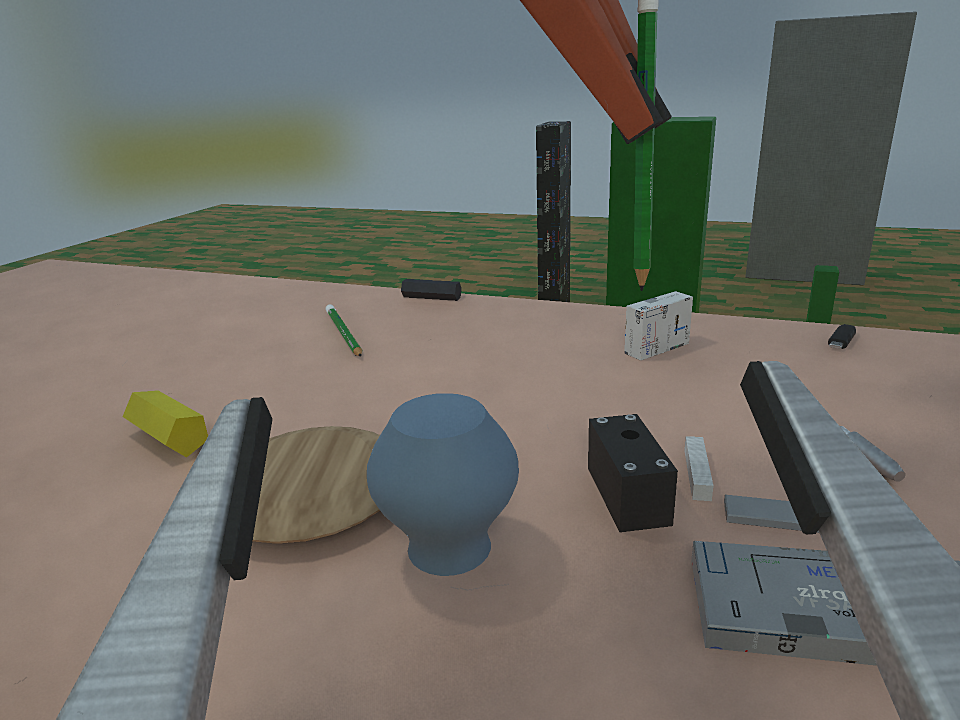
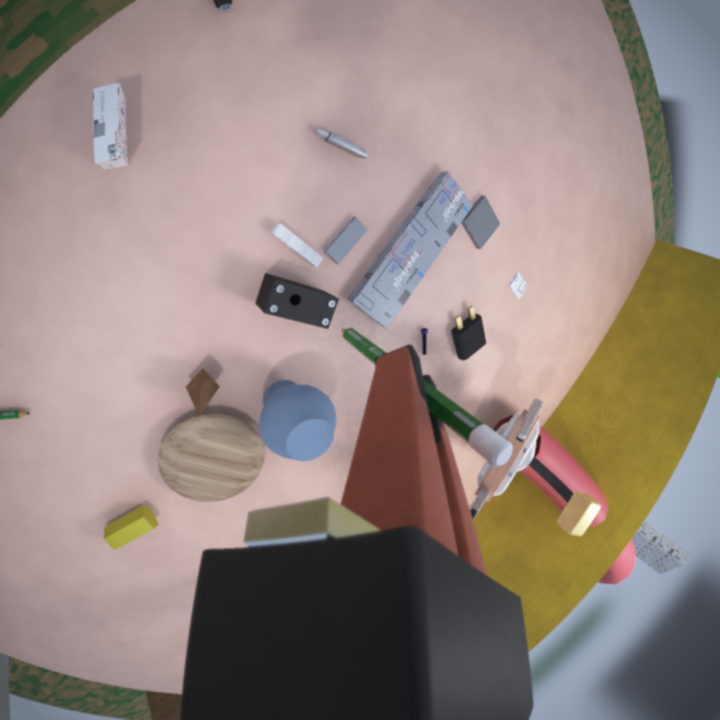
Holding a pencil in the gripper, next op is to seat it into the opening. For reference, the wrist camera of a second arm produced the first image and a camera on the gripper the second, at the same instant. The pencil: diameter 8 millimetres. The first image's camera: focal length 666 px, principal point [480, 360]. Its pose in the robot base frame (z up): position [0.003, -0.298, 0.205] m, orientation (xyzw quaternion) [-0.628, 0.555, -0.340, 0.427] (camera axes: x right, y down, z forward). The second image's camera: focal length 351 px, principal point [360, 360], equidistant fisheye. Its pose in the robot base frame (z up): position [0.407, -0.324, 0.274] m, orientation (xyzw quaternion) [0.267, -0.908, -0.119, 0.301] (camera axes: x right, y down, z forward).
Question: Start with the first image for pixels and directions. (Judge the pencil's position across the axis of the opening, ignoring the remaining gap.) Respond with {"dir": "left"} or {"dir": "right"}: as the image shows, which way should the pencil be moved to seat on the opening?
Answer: {"dir": "left"}
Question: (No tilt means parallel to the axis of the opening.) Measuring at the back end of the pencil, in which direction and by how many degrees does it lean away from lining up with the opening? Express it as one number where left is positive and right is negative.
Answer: +2°
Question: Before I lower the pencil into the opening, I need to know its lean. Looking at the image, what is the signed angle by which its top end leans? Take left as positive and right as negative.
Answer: 2°
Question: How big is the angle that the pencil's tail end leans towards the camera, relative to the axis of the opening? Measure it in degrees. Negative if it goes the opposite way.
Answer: -6
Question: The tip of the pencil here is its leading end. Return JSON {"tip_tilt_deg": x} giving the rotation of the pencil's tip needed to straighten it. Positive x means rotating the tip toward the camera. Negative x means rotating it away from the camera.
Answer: {"tip_tilt_deg": -6}
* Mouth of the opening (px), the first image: [630, 434]
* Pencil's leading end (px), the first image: [641, 290]
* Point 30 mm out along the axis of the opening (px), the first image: [633, 380]
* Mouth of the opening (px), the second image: [295, 299]
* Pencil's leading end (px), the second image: [342, 329]
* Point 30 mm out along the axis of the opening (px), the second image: [309, 310]
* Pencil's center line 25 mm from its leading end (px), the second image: [359, 342]
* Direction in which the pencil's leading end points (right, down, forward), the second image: [-0.40, -0.35, 0.85]
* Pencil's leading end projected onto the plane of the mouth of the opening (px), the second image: [297, 298]
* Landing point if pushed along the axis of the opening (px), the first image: [633, 435]
